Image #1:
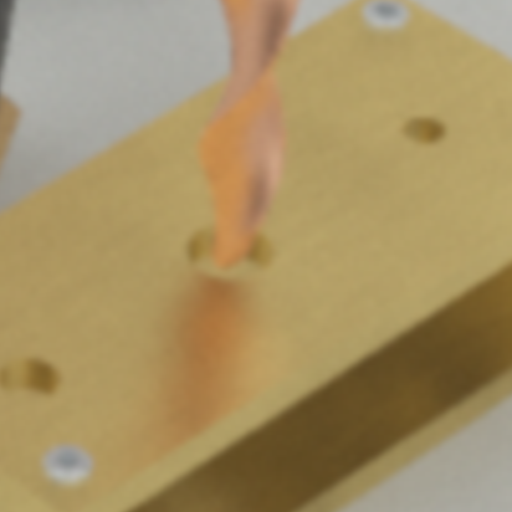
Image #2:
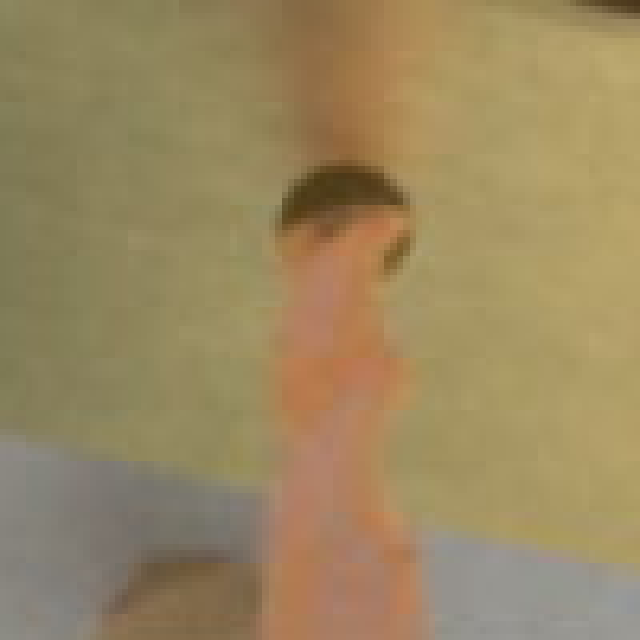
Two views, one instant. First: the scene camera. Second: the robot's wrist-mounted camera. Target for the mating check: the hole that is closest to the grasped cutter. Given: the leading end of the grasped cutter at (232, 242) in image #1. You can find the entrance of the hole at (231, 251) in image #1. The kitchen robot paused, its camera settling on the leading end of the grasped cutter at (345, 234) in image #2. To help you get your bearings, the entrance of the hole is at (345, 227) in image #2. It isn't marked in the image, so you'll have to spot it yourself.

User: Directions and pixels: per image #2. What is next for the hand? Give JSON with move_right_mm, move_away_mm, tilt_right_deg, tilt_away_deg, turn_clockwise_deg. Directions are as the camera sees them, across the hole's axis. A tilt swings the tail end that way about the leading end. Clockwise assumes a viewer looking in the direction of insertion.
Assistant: {"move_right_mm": 0.0, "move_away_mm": 0.0, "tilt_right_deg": 0, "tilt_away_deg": 0, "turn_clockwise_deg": 0}
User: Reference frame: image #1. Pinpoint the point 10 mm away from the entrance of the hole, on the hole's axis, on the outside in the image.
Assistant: (238, 184)
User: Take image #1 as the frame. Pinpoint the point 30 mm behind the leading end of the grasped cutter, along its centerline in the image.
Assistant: (252, 35)
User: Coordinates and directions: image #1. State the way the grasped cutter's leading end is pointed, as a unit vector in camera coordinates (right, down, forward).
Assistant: [0.05, 0.76, 0.65]
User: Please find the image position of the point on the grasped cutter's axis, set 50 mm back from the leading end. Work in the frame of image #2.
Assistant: (344, 580)
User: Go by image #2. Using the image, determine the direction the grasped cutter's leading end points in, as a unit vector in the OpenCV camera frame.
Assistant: [-0.01, -0.43, 0.90]
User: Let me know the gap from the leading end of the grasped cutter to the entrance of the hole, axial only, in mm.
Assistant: 1.4 mm
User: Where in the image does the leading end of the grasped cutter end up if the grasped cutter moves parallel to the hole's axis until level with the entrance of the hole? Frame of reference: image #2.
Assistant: (345, 226)
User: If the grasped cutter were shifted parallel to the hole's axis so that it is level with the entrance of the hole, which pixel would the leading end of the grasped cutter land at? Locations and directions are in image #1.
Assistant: (231, 251)
